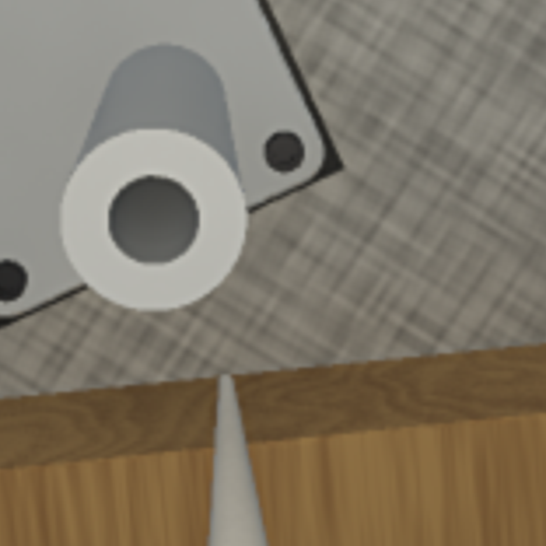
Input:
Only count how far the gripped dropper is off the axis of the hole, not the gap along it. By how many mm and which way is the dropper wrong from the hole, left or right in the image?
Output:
6.3 mm right
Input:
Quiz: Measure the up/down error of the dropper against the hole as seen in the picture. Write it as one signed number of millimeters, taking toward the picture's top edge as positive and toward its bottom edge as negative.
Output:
-11.0 mm
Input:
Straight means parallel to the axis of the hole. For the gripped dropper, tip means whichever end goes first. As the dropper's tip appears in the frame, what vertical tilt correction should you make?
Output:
Tip tilted down
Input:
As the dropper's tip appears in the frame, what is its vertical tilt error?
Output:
Tip tilted up
